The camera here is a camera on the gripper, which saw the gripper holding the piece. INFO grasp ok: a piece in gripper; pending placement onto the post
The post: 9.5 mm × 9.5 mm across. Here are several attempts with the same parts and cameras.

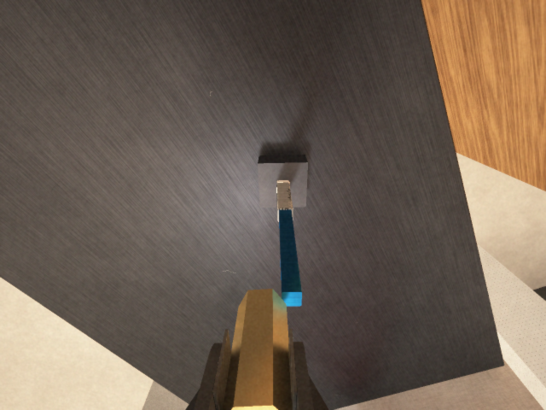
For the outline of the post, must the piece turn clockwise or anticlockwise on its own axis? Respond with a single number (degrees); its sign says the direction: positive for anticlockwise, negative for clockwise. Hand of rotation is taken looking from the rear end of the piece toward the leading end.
-3

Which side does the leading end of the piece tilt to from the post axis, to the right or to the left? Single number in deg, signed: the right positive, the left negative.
0

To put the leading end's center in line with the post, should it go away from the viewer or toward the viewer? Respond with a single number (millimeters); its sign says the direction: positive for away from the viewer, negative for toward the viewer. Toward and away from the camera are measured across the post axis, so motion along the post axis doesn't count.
-1.1
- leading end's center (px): (262, 304)
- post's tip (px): (291, 299)
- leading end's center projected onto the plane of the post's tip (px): (262, 301)
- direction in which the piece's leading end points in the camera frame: [0.00, -0.40, 0.91]

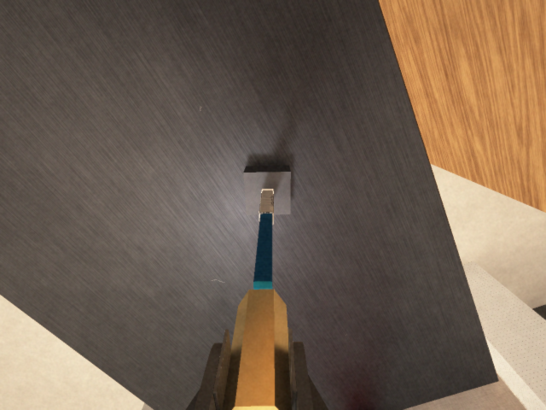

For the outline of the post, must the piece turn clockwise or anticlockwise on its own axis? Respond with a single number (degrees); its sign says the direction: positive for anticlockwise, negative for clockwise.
0

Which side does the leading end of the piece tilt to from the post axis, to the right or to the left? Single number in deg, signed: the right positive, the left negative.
0

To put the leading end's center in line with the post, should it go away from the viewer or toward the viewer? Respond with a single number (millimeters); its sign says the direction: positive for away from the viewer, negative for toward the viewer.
0.0
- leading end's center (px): (262, 304)
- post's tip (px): (263, 288)
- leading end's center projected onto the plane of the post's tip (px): (263, 288)
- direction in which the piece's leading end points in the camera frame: [0.00, -0.40, 0.91]

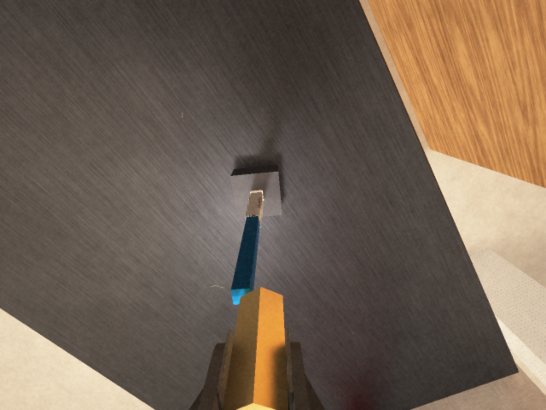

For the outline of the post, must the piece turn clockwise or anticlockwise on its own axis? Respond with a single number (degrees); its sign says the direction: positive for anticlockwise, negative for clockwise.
-27

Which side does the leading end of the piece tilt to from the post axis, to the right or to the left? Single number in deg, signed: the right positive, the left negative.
0
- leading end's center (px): (262, 304)
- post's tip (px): (241, 296)
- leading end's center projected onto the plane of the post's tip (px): (262, 296)
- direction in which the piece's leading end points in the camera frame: [0.00, -0.40, 0.91]
